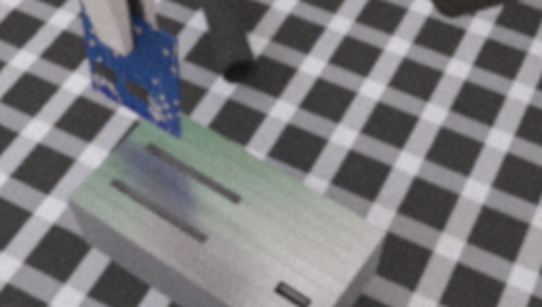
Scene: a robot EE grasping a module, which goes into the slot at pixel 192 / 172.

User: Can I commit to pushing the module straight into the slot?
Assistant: Not yet. Swing the module's top 5 degrees left and 6 degrees closer to the camera, pivoting on its bottom. Move the module 15.0 mm right and 21.1 mm closer to the camera. Then guide it straight in.
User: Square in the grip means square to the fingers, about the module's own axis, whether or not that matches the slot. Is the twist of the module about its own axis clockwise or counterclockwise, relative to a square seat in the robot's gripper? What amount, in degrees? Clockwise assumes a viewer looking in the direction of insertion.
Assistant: counterclockwise, 1 degree
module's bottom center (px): (136, 112)
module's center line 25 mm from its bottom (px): (130, 55)
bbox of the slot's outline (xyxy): [143, 141, 243, 205]
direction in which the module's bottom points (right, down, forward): [-0.07, 0.61, 0.79]
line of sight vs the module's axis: 46 degrees
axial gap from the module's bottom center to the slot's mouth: 11.2 mm
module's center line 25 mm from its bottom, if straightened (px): (124, 61)
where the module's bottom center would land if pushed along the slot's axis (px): (140, 132)
